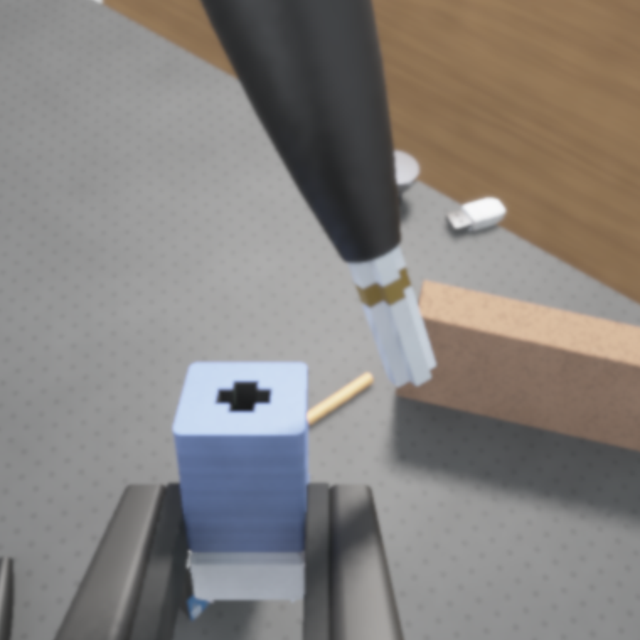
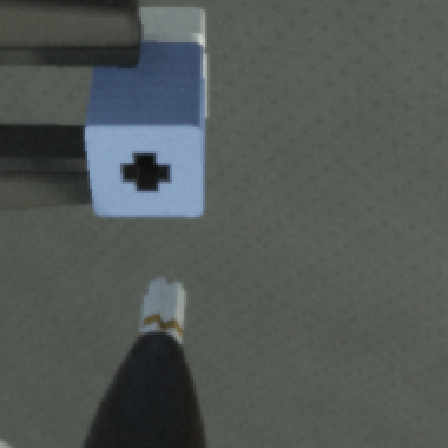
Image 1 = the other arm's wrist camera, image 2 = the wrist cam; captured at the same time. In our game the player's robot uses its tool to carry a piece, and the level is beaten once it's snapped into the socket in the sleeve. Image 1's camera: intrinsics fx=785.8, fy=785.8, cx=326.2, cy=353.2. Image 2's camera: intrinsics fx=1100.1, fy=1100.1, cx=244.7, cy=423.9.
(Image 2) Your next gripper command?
Swing the piece's back end 18 deg farther from the camera, pivoting on its leading end. Twist it 25 deg clockwise, as seen from its back end. Shift the piece 3 mm left and 18 mm closer to the camera. Then slide it straight in.

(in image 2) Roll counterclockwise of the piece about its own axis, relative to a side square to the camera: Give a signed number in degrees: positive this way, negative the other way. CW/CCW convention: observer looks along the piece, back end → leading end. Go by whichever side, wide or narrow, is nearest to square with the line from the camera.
33
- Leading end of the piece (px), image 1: [412, 373]
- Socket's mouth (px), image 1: [243, 396]
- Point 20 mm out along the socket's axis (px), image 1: [231, 217]
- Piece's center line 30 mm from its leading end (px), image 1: [322, 99]
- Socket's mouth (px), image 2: [145, 172]
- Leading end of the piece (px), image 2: [165, 293]
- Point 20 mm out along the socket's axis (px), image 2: [136, 296]
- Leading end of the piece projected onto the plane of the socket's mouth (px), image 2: [165, 283]
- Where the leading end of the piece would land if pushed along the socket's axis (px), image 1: [411, 388]

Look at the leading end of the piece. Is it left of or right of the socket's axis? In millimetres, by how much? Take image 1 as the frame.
Right, 18 mm

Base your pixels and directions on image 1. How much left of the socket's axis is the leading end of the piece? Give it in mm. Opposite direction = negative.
-18
